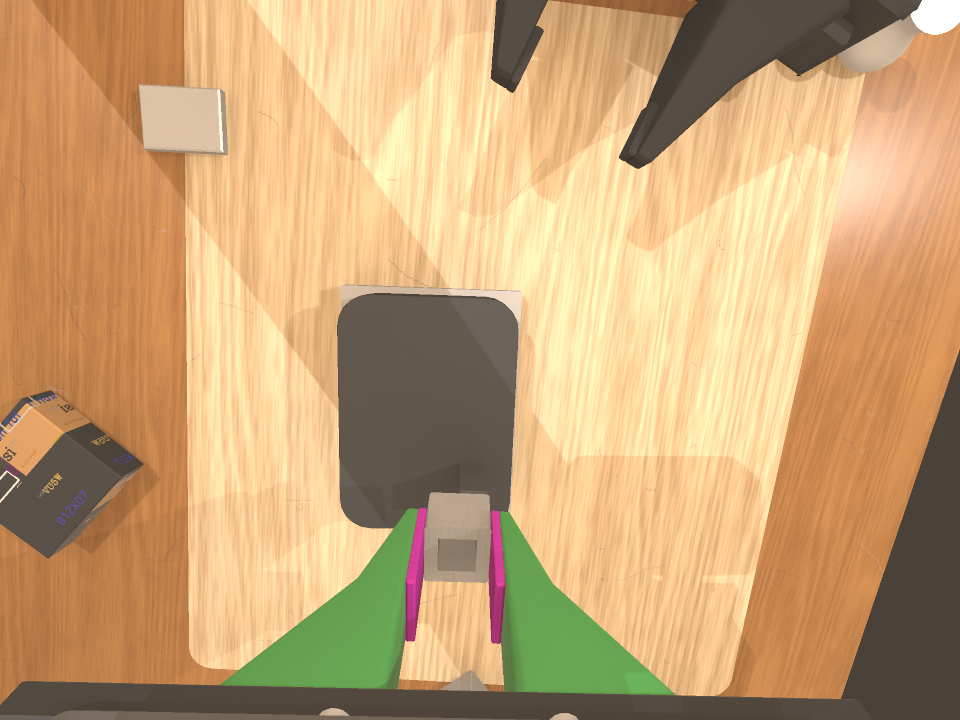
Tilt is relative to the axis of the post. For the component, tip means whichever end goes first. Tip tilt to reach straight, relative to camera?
7° away from the camera.

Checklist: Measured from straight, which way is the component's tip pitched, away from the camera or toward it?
The tip is pitched 7° toward the camera.

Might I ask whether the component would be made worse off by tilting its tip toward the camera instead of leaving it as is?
Yes

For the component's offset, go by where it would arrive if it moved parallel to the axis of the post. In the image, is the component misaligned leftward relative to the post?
Yes

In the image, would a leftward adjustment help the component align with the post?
No
